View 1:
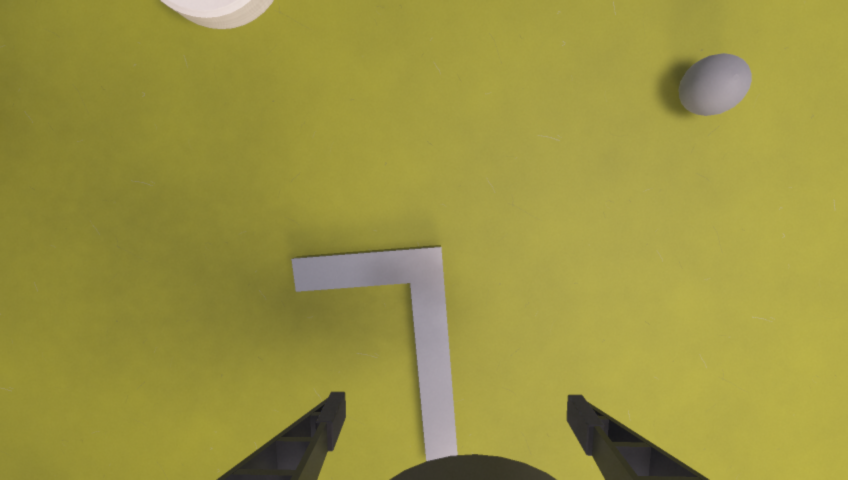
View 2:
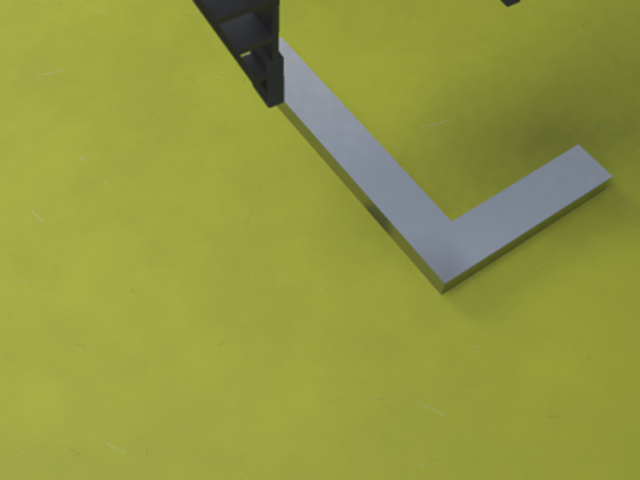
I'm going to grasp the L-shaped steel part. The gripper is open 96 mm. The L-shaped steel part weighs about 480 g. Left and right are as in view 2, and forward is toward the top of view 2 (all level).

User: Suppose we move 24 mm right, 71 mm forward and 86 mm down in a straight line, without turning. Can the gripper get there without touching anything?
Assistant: Yes.
